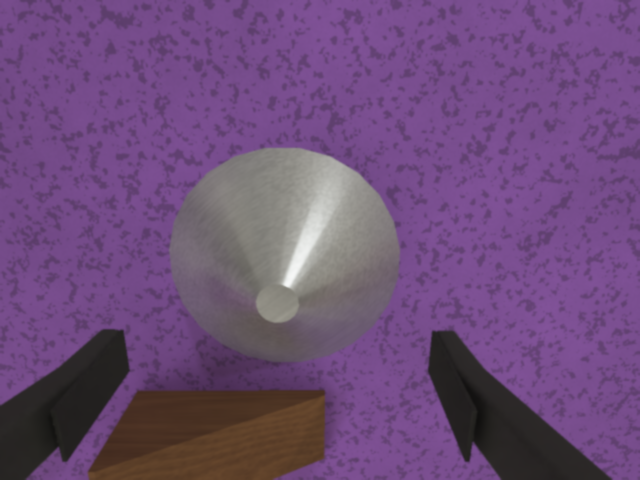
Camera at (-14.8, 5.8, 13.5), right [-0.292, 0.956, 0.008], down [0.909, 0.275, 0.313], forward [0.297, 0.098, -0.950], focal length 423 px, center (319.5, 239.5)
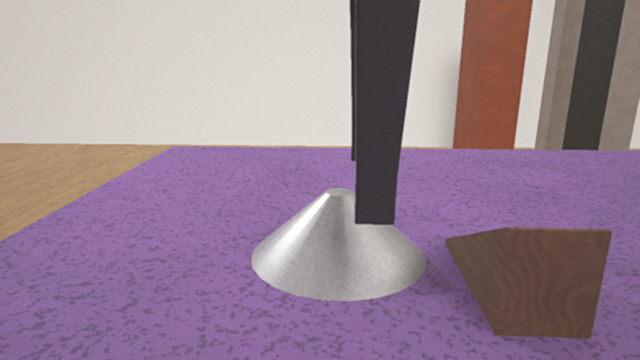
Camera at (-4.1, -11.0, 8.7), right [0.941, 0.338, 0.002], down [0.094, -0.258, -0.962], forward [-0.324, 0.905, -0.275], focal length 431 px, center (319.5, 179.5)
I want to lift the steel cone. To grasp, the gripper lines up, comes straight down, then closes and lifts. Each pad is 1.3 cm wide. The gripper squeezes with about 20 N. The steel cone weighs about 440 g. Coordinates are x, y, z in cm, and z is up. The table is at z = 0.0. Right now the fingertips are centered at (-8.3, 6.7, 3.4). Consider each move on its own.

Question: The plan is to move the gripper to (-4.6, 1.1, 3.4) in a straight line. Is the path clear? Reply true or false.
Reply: true

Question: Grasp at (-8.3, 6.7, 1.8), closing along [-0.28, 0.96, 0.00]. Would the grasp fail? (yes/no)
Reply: yes
